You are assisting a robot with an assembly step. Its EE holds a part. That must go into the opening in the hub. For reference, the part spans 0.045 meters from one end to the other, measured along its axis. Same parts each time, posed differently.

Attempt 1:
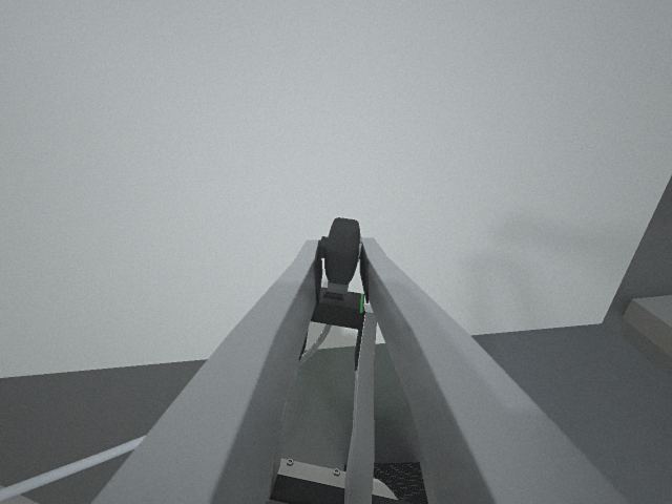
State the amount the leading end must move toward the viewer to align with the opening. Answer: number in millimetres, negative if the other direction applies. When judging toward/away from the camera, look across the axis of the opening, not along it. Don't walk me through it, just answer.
-1

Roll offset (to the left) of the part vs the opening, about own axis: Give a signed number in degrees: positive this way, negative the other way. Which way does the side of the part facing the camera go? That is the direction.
0

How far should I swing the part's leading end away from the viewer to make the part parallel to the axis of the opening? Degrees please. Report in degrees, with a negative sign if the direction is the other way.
-2

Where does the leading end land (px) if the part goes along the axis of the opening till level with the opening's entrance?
(336, 298)

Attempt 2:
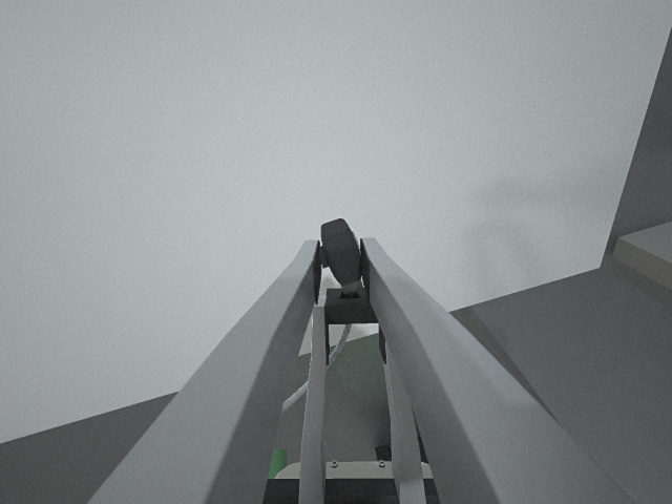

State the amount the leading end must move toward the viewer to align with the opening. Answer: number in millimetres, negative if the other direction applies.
0

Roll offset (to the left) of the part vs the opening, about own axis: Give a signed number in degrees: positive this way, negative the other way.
-11

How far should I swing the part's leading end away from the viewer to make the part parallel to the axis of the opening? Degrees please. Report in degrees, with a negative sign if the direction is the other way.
-3

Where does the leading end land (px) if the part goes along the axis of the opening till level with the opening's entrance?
(352, 294)

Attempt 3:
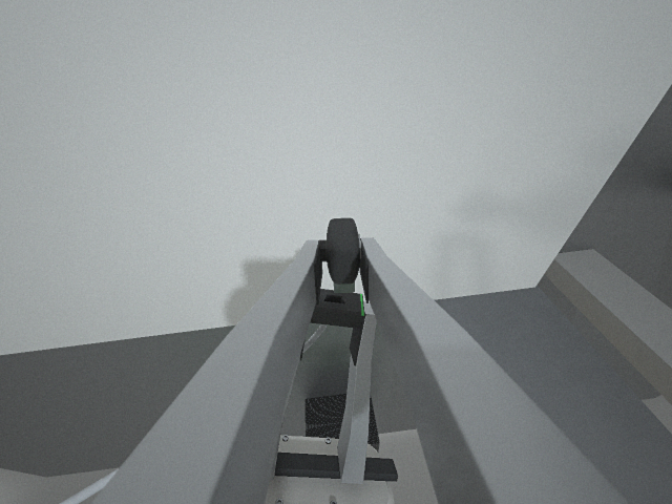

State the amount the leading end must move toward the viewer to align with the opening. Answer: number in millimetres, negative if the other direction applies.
+1

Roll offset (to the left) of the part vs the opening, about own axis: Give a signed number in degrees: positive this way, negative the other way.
0

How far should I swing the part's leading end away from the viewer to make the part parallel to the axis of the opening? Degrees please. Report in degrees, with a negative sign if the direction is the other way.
+4

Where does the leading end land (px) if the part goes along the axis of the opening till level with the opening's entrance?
(341, 299)

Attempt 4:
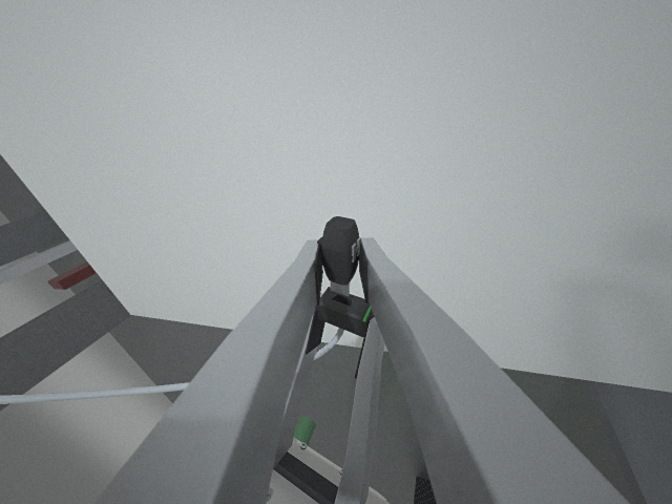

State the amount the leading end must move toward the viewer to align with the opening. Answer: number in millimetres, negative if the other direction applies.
-1

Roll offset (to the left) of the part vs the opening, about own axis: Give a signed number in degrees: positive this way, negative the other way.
0

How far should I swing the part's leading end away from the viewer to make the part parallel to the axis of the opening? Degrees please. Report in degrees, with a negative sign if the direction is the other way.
+3

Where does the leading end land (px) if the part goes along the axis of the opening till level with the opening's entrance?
(341, 301)
